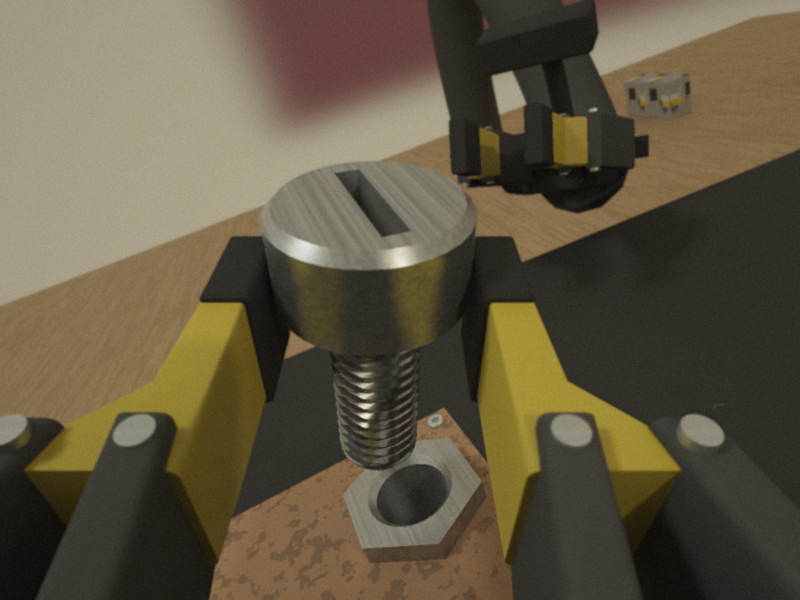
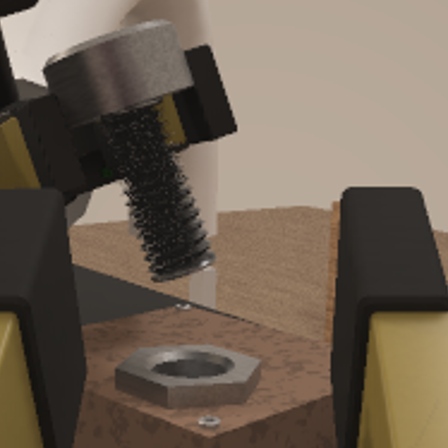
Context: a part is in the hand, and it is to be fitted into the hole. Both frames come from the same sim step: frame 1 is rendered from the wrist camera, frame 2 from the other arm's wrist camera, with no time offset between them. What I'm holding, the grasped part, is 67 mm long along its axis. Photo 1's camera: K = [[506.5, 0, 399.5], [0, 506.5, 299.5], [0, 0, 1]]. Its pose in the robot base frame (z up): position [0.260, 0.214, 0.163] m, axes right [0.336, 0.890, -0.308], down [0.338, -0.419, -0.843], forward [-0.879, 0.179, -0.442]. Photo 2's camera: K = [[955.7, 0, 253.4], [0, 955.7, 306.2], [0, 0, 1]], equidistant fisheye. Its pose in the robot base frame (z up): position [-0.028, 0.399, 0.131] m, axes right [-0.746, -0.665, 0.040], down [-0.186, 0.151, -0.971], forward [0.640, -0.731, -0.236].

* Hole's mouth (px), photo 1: (409, 488)
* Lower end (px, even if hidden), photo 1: (378, 439)
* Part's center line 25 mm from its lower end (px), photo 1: (376, 369)
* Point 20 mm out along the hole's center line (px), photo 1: (387, 437)
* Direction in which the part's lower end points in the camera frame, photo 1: [0.00, 0.79, 0.61]
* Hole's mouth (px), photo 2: (189, 363)
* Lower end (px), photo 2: (184, 271)
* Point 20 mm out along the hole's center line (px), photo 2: (191, 293)
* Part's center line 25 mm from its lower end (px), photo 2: (155, 185)
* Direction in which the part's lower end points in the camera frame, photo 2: [0.31, 0.93, 0.21]
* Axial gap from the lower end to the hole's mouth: 25.2 mm
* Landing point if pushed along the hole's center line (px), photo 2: (182, 358)
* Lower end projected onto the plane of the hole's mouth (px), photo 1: (408, 504)
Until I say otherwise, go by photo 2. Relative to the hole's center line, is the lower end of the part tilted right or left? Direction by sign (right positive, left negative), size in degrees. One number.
20.3
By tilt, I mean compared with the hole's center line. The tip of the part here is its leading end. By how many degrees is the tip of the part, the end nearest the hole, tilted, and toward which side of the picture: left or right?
20.3° to the right
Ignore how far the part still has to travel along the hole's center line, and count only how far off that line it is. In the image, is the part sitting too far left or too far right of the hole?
Left
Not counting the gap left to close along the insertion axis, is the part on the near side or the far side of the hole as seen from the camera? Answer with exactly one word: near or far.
far
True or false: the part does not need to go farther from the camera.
True
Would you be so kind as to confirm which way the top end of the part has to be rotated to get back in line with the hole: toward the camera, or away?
Toward
